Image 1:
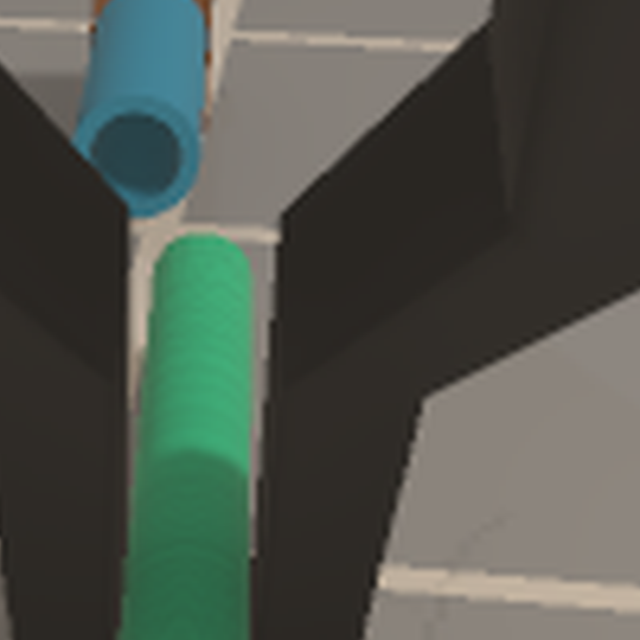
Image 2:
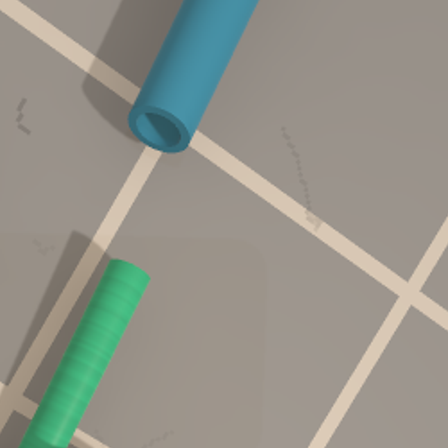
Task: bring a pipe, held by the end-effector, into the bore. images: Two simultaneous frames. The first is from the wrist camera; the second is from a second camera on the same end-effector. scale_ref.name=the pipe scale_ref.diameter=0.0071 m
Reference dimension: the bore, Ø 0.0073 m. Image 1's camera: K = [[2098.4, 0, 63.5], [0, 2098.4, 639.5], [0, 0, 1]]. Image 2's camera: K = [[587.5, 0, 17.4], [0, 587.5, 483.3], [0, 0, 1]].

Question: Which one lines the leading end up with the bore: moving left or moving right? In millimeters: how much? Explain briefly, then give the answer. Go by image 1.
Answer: Leading end at [201, 278], bore at [135, 157]
Gap along the axis ≈ 19.8 mm
Pushed straight in, it lands at [206, 175]
Its miss has a component of 72.5 px right
Scale that way ≈ 12.74 px/mm
Offset = 72.5 / 12.74 = 5.7 mm
So: Left, 5.7 mm
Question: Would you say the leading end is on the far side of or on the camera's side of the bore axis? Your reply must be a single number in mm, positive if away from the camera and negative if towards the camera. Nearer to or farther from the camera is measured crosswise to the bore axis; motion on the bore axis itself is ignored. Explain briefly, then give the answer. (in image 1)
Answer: Image 1: leading end at [201, 278], bore at [135, 157]
Image 2: leading end at [129, 270], bore at [158, 130]
Let g be the gap along the axis, d the offset away from image 1's camera, and s the offset to the right in image 1
s ≈ 5.7 mm
In image 1 it looks 7.7 mm out along the axis: 0.35 g + 0.93 d - 0.04 s = 7.7
In image 2 it looks 18.1 mm out along the axis: 0.87 g + 0.49 d + 0.08 s = 18.1
Solving: g = 19.6 mm, d = 1.1 mm
So: 1.1
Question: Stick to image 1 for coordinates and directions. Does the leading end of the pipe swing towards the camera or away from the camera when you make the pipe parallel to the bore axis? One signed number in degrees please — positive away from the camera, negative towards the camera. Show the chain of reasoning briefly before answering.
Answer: Leading end at [201, 278]
30 mm back along its center line: [191, 503]
If it were straight, that would be at [191, 486]
The difference has a component of 17.2 px away from the camera
At about 14.76 px/mm, that's 17.2 / 14.76 = 1.2 mm
Its rear end leans asin(1.2 / 30) = 2° that way, so its leading end points towards the camera
So: 2
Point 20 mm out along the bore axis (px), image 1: [122, 260]
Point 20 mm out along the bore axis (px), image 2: [99, 252]
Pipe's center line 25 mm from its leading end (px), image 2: [58, 415]
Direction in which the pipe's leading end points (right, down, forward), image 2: [0.44, -0.89, -0.09]
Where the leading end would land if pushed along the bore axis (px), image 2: [186, 153]
